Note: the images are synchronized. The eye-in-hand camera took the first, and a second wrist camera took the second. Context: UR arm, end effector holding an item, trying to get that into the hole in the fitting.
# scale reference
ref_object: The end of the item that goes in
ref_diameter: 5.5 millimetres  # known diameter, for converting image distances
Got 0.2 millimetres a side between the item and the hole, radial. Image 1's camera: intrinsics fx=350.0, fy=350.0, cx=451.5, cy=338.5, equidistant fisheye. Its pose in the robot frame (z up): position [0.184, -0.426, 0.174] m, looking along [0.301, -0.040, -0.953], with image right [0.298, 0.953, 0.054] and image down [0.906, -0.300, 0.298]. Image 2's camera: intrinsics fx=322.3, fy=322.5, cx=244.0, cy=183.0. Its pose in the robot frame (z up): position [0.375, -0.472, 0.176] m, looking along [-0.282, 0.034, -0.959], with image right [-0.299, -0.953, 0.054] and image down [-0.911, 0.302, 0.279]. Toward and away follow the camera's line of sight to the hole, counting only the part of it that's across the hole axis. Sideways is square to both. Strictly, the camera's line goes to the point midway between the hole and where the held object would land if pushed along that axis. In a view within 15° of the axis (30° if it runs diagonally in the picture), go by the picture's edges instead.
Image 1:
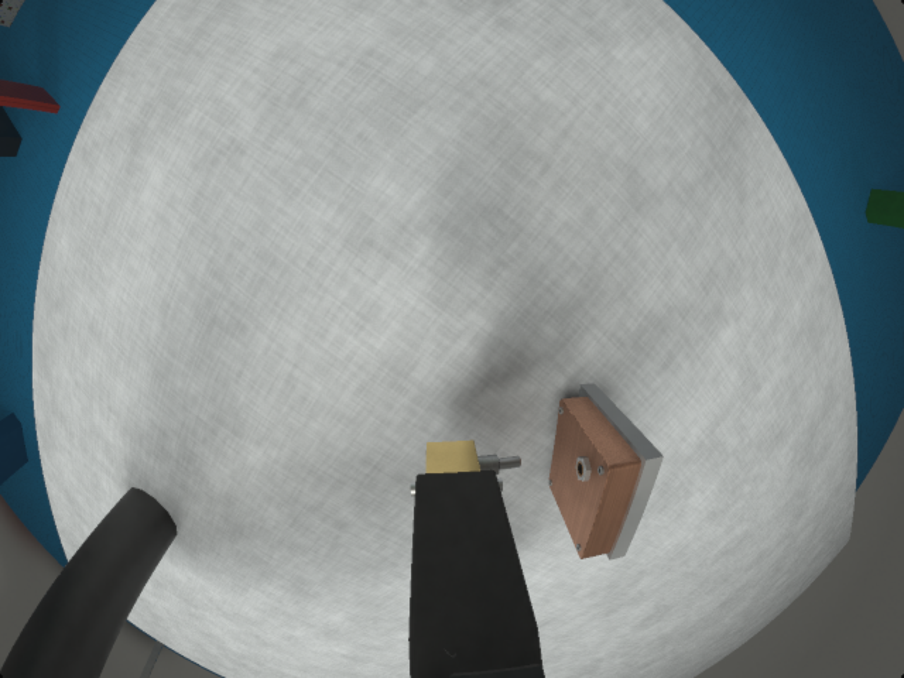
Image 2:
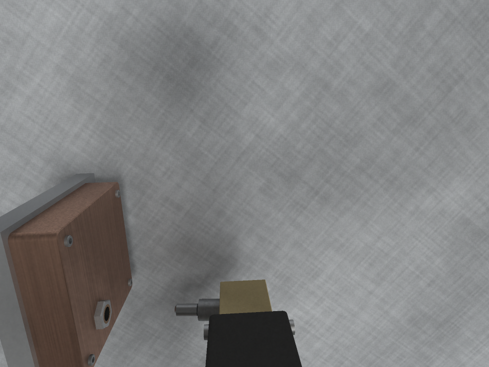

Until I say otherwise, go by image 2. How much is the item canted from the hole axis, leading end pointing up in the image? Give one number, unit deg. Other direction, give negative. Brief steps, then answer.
Leading end at [175, 310]
10 mm back along its center line: [197, 309]
If it were straight, that would be at [197, 308]
The difference has a component of 1.0 px down in the image
At about 2.33 px/mm, that's 1.0 / 2.33 = 0.4 mm
Its back end leans asin(0.4 / 10) = 2° that way, so its leading end points up in the image
Final answer: 2
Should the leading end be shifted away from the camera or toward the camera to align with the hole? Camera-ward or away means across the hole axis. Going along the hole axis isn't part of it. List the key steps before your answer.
Image 2: leading end at [175, 310], hole at [106, 313]
Image 1: leading end at [520, 461], hole at [580, 469]
Let g be the gap along the axis, d the offset away from image 2's camera, and s the offset downward in image 2
s ≈ 0.0 mm
In image 2 it looks 29.1 mm out along the axis: 0.94 g + 0.34 d = 29.1
In image 1 it looks -7.0 mm across the axis (down is positive): -0.98 d - 0.21 s = -7.0
Solving: g = 28.4 mm, d = 7.1 mm
Final answer: Toward
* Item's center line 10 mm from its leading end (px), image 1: [499, 464]
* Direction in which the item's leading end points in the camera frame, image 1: [0.99, -0.06, 0.11]
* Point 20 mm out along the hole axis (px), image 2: [153, 311]
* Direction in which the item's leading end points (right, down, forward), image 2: [-1.00, 0.02, 0.02]
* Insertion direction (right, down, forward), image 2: [-1.00, 0.04, -0.05]
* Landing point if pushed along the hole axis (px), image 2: [112, 313]
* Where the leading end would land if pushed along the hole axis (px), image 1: [577, 454]
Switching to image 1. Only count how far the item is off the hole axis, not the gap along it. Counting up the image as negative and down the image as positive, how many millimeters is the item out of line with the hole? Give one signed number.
-7.0 mm
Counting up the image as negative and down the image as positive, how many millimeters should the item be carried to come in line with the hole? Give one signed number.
+7.0 mm
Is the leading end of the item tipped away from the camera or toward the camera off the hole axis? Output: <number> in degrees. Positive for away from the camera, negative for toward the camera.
3
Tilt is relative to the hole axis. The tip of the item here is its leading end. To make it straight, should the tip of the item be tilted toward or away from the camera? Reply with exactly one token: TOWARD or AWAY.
TOWARD
